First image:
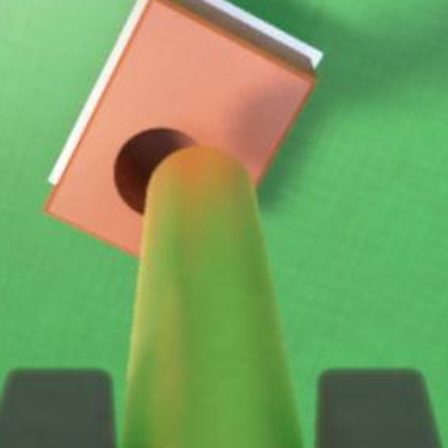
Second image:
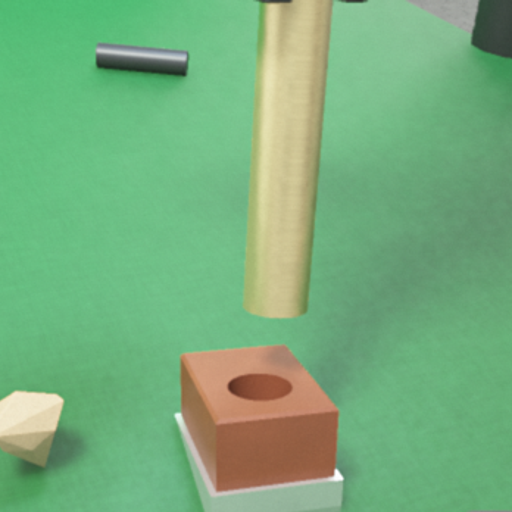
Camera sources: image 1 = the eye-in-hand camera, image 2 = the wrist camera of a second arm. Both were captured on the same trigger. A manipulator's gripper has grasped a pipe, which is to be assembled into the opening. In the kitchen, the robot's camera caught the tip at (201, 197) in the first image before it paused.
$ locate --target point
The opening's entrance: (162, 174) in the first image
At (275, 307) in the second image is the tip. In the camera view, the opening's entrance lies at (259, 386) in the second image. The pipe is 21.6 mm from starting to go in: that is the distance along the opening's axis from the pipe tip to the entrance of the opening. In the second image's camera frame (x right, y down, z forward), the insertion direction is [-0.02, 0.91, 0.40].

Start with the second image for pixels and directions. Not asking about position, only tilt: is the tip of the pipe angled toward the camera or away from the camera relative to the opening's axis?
Toward
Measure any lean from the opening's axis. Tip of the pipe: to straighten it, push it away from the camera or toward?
Away
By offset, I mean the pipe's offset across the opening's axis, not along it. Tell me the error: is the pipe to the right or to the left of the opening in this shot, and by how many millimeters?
To the right, 4 millimeters
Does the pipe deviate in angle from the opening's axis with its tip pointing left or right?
Left
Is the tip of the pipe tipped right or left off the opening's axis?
Left
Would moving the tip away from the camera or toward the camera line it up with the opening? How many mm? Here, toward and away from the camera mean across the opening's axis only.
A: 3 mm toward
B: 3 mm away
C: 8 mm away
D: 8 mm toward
D
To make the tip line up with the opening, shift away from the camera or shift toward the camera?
Toward
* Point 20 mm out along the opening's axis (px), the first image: (154, 210)
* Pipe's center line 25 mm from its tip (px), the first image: (203, 253)
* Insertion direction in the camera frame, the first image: [0.00, -0.34, 0.94]
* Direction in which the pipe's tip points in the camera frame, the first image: [-0.05, -0.35, 0.94]
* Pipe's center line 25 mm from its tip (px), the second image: (281, 222)
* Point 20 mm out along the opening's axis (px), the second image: (261, 322)
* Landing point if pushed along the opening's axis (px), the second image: (273, 375)
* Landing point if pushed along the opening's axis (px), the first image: (205, 160)
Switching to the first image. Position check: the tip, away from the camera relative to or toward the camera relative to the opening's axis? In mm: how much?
4 mm toward
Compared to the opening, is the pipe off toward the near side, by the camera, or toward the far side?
Toward the near side, 4 mm.
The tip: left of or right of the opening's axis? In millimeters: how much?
8 mm right
